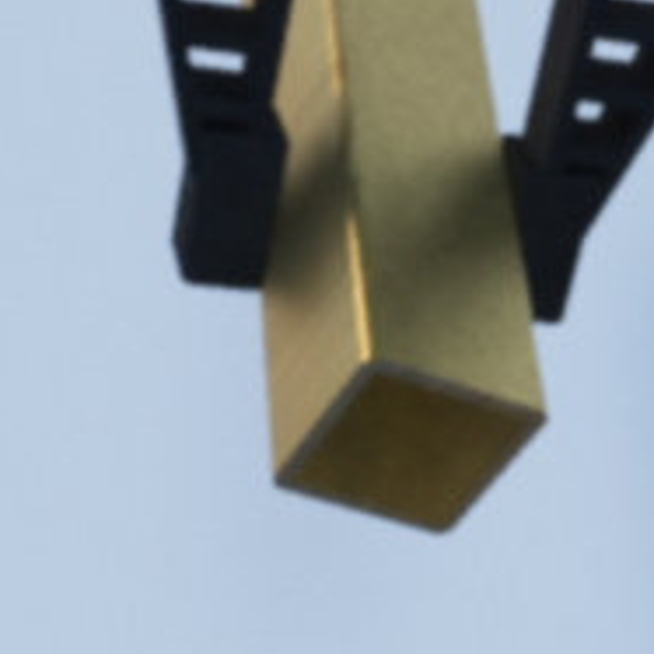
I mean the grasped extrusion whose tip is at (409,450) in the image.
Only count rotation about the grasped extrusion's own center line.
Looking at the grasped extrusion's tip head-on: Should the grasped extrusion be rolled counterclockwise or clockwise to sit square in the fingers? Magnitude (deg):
counterclockwise, 15°
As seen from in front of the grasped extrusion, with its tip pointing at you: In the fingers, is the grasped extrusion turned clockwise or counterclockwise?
clockwise
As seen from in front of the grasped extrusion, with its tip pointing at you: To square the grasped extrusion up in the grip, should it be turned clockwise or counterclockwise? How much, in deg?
counterclockwise, 15°
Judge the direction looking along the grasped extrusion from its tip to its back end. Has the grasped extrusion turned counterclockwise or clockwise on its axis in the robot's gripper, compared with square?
clockwise
